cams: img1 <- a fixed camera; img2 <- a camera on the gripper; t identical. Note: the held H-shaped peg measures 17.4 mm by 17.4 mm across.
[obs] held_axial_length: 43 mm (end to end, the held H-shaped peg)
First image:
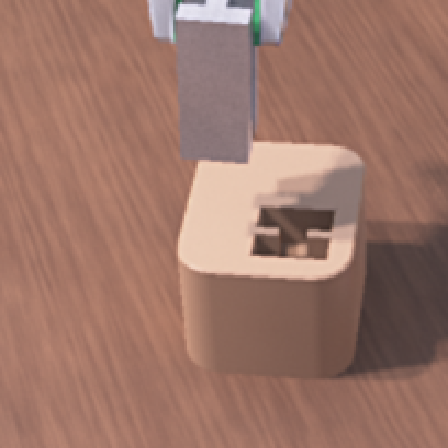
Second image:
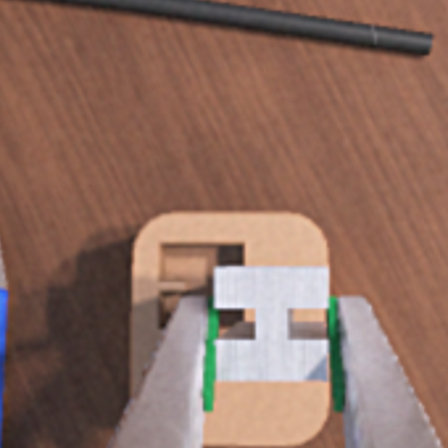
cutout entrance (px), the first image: (293, 231)
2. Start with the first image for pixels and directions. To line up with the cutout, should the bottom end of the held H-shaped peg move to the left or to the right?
right
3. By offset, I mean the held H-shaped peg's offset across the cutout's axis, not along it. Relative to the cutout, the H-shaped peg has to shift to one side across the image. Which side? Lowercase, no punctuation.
right
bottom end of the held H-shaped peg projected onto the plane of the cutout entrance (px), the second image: (281, 303)
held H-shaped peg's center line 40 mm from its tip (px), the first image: (217, 9)
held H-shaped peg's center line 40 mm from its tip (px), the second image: (272, 322)
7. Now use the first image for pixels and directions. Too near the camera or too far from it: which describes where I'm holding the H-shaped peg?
Too far from it.
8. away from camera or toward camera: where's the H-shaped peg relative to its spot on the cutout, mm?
away from camera, 7.4 mm
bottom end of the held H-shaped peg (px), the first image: (219, 140)
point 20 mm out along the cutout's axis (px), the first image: (291, 173)
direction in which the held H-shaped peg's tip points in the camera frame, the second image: [0.07, 0.05, 1.00]
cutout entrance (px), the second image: (201, 285)
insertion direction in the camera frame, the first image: [0.06, 0.72, 0.69]
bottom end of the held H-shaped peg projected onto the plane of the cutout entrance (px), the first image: (225, 217)
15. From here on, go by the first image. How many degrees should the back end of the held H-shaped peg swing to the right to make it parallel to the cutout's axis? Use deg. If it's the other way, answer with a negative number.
-3
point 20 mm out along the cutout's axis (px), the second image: (192, 287)
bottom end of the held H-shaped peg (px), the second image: (282, 308)
